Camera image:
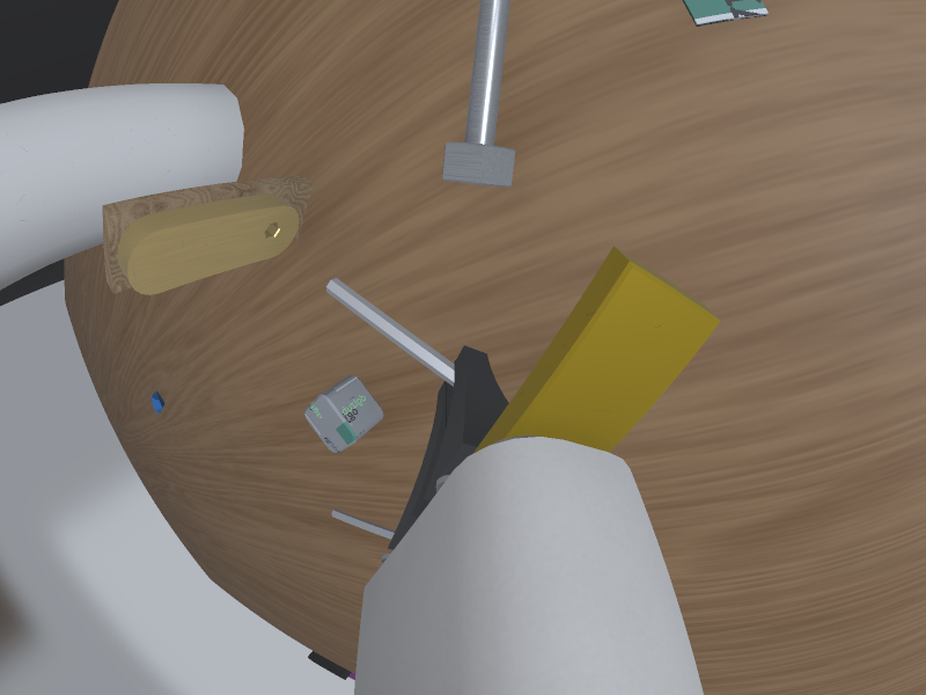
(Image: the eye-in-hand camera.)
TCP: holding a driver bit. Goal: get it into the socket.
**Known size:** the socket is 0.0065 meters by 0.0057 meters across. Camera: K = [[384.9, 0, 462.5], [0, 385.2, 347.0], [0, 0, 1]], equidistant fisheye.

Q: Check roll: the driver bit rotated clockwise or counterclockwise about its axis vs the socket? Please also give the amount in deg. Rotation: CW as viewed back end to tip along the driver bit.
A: Hard to tell from this view: probably between 25 degrees clockwise and 2 degrees counterclockwise. A closer look or another angle would help.
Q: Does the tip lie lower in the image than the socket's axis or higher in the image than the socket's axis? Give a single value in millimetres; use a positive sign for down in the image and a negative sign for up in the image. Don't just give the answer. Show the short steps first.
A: Tip at [330, 284], socket at [272, 230]
Gap along the axis ≈ 33.9 mm
Pushed straight in, it lands at [273, 236]
Its miss has a component of 4.3 px down in the image
Scale that way ≈ 2.69 px/mm
Offset = 4.3 / 2.69 = 1.6 mm
Final answer: 1.6
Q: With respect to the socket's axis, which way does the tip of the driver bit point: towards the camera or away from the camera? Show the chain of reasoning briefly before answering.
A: If it were straight, the driver bit would be seen about 60° from end-on
It's seen about 62° from end-on
Its back end leans 62 - 60 = 2° away from the camera, so its tip points towards the camera
Final answer: Towards
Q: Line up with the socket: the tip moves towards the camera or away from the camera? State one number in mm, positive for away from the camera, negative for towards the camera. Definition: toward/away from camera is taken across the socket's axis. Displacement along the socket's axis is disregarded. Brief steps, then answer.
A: Tip at [330, 284], socket at [272, 230]
Gap along the axis ≈ 33.9 mm
Pushed straight in, it lands at [273, 236]
Its miss has a component of 4.3 px away from the camera
Scale that way ≈ 1.69 px/mm
Offset = 4.3 / 1.69 = 2.5 mm
Final answer: -2.5
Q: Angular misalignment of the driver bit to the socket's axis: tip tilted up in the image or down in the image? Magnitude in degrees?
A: 2 degrees down
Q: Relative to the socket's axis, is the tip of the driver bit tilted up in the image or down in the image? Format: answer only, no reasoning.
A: Down
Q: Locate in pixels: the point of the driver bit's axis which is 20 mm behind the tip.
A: [374, 317]
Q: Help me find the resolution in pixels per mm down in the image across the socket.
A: 2.7
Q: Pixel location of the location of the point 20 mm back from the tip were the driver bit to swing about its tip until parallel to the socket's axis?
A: [373, 318]
